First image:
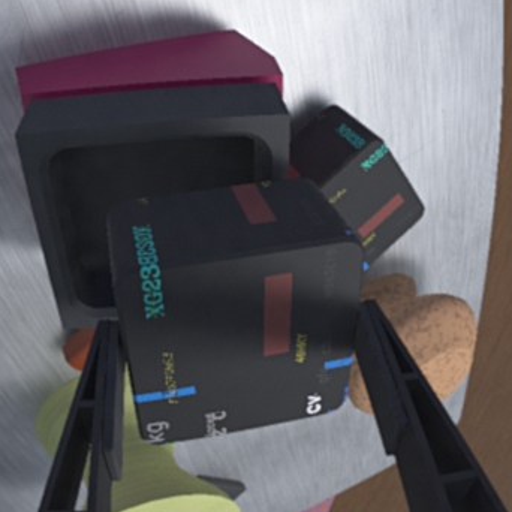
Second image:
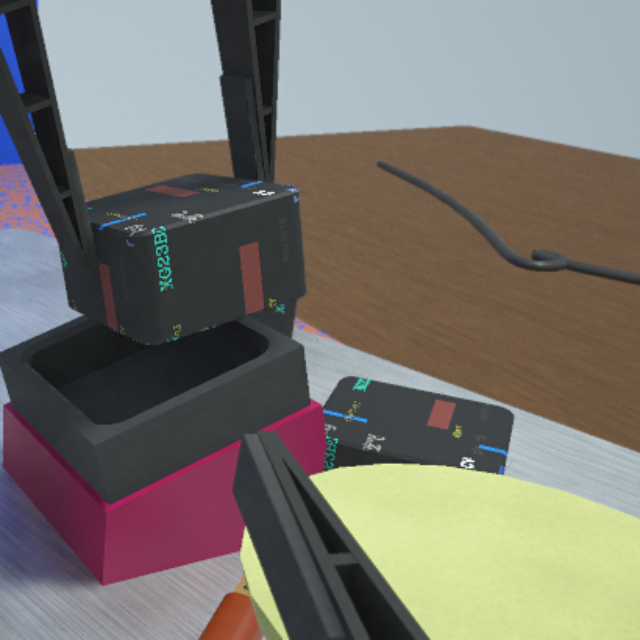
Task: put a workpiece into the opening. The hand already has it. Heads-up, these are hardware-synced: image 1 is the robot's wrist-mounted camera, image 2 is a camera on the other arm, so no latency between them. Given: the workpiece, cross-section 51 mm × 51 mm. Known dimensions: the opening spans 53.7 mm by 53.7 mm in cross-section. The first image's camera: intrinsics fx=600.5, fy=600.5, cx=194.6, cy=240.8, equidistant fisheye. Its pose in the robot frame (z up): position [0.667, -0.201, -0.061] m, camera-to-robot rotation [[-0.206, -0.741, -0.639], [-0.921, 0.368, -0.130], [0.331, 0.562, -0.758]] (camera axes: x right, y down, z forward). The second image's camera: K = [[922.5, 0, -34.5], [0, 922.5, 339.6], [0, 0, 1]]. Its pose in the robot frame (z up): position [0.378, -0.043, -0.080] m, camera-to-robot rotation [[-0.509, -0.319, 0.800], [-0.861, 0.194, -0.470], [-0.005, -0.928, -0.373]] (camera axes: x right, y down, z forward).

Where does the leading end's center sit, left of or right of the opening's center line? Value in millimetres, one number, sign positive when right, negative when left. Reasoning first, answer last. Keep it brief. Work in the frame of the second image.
Leading end at (181, 301), opening at (137, 349)
Gap along the axis ≈ 12.2 mm
Pushed straight in, it lands at (188, 338)
Its miss has a component of 51.7 px right
Scale that way ≈ 3.48 px/mm
Offset = 51.7 / 3.48 = 14.9 mm
=> 14.9
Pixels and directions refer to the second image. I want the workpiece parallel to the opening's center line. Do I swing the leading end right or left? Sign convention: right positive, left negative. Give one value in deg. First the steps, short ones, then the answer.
Leading end at (181, 301)
20 mm back along its center line: (172, 234)
If it were straight, that would be at (169, 239)
The difference has a component of 4.5 px right
At about 3.69 px/mm, that's 4.5 / 3.69 = 1.2 mm
Its rear end leans asin(1.2 / 20) = 3° that way, so its leading end points left
=> 3
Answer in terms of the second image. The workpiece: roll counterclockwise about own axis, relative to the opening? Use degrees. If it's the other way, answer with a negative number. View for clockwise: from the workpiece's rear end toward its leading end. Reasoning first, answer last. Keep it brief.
Across its leading end, its midline runs from (105, 325) to (253, 279)
Matched to the opening, that would run from (105, 325) to (253, 279)
So it's rolled about 0°
=> 0
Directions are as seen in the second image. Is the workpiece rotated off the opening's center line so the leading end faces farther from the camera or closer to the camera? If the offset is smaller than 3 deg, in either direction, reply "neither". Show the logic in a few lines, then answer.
If it were straight, the workpiece would be seen about 62° from end-on
It's seen about 72° from end-on
Its rear end leans 72 - 62 = 10° farther from the camera, so its leading end points closer to the camera
=> Closer
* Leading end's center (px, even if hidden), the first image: (218, 278)
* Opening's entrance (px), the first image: (161, 234)
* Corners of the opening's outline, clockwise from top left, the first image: (42, 153), (265, 137), (261, 302), (78, 314)
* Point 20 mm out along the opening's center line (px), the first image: (162, 285)
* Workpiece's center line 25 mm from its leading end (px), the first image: (241, 340)
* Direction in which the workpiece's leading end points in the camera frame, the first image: [-0.17, -0.50, 0.85]
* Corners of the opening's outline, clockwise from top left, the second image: (20, 353), (165, 287), (271, 345), (103, 426)
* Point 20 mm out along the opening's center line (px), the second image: (124, 290)
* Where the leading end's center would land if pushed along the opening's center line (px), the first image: (214, 248)
